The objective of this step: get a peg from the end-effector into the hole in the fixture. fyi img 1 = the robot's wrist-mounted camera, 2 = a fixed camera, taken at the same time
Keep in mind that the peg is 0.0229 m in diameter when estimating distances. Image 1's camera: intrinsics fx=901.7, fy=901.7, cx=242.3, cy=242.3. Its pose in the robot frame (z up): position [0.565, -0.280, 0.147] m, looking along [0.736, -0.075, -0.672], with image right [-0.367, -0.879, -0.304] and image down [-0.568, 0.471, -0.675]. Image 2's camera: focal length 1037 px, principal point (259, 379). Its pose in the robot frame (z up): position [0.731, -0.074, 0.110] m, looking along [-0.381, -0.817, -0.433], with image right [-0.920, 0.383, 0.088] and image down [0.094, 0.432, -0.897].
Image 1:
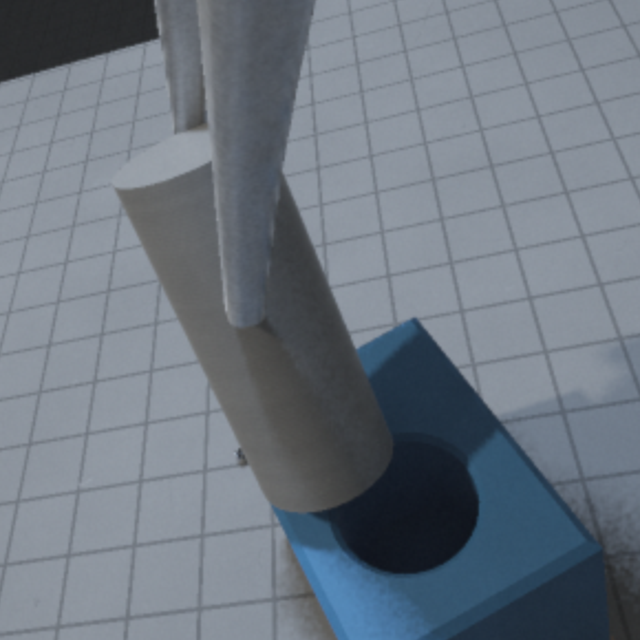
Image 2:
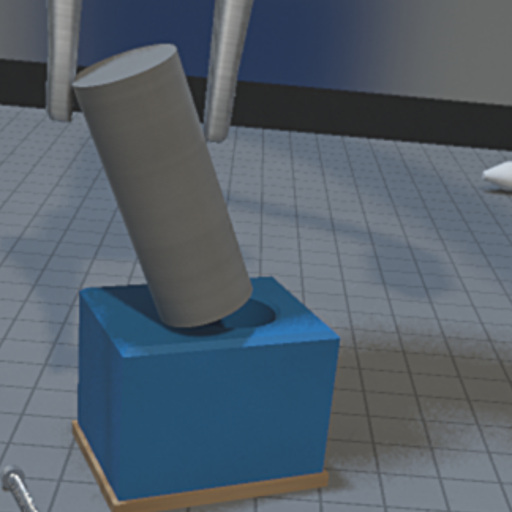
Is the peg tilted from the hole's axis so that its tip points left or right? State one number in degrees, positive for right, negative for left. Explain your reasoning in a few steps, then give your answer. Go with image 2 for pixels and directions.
Tip at (205, 301)
50 mm back along its center line: (135, 97)
If it were straight, that would be at (221, 84)
The difference has a component of 84.0 px left
At about 4.72 px/mm, that's 84.0 / 4.72 = 17.8 mm
Its top leans asin(17.8 / 50) = 21° that way, so its tip points right
So: 21

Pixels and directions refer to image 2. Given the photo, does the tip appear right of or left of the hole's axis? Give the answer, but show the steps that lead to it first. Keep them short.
Tip at (205, 301), hole at (230, 307)
Gap along the axis ≈ 5.7 mm
Pushed straight in, it lands at (204, 323)
Its miss has a component of 24.6 px left
Scale that way ≈ 4.13 px/mm
Offset = 24.6 / 4.13 = 6.0 mm
So: left

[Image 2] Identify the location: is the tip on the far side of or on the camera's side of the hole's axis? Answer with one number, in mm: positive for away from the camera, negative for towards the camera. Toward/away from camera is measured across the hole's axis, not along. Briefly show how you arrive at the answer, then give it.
Image 2: tip at (205, 301), hole at (230, 307)
Image 1: tip at (326, 461), hole at (404, 501)
Let g be the gap along the axis, d the offset away from image 2's camera, and s the offset to the right in image 2
s ≈ -6.0 mm
In image 2 it looks 1.1 mm out along the axis: 0.93 g + 0.37 d = 1.1
In image 1 it looks -9.7 mm across the axis (right is positive): 0.98 d - 0.2 s = -9.7
Solving: g = 5.6 mm, d = -11.1 mm
So: -11.1

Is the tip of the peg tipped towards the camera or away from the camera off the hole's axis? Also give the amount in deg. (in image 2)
6° away
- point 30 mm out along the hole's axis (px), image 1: (364, 396)
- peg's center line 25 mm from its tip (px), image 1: (269, 336)
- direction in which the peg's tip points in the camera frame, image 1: [0.38, 0.86, 0.35]
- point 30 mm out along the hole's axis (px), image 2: (239, 189)
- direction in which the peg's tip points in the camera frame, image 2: [0.27, 0.82, 0.51]
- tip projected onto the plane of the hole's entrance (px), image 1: (334, 479)

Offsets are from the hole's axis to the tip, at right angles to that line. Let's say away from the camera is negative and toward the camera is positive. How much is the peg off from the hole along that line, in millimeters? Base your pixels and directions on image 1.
-8.6 mm

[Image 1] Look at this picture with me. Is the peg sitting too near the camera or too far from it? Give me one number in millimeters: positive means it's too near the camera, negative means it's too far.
-8.6 mm
